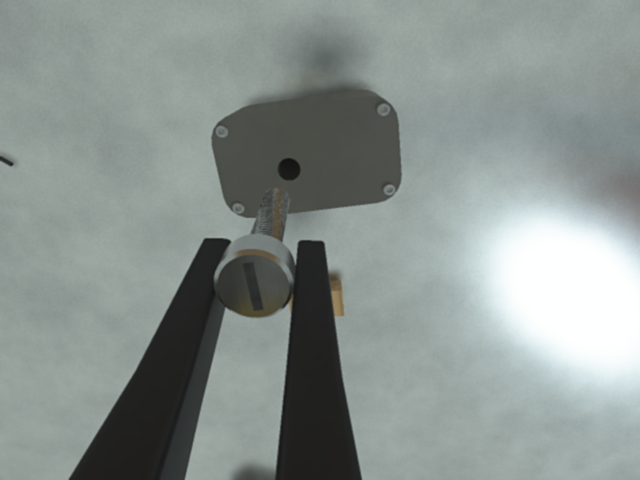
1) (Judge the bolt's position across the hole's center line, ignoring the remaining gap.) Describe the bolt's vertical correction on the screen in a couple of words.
Move it down

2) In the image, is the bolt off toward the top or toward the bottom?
Top
